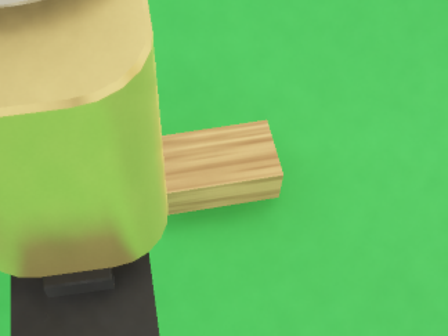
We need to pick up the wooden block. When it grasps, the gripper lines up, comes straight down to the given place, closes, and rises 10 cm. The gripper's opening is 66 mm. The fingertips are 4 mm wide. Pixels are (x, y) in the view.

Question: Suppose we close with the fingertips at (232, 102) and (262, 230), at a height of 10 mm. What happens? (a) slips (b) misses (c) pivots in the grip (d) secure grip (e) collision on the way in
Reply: d
